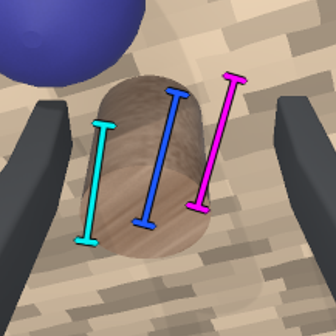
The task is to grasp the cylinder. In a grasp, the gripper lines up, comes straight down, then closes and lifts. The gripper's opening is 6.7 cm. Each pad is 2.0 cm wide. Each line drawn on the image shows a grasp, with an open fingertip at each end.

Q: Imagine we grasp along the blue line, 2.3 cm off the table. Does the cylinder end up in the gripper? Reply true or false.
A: true
